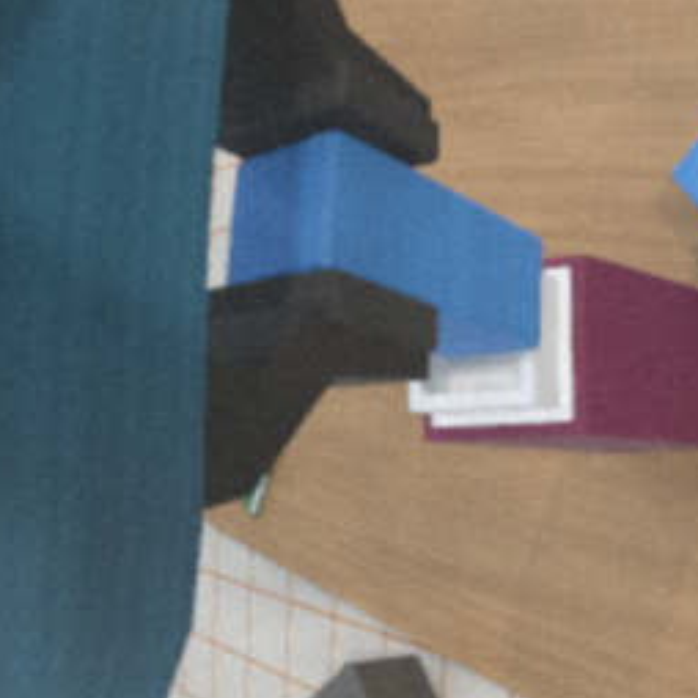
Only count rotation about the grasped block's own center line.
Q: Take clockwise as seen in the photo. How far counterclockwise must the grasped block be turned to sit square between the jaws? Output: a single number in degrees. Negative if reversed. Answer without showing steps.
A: 0
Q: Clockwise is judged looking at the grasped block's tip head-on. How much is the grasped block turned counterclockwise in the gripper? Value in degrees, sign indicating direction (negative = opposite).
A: 0
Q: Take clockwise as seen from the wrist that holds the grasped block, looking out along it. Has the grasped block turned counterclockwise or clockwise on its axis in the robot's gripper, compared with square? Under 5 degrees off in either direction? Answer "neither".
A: neither
